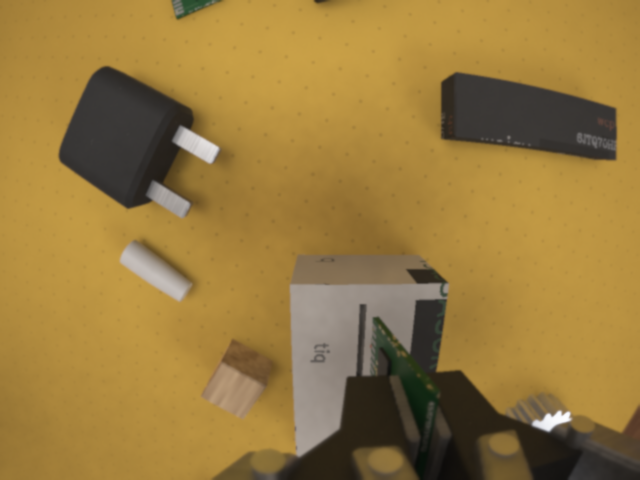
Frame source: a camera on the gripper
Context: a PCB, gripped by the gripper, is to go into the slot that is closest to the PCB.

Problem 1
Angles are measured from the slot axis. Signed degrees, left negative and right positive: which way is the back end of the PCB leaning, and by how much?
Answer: +8°
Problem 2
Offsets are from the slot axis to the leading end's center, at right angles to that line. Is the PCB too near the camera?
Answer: Yes
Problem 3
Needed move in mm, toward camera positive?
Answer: -3.6 mm
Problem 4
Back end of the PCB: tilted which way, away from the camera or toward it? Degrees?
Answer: Toward the camera, 3°
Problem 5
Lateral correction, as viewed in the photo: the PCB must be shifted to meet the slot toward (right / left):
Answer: Left
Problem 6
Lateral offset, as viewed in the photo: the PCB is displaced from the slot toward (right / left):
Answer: Right
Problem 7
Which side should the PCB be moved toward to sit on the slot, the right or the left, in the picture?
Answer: left
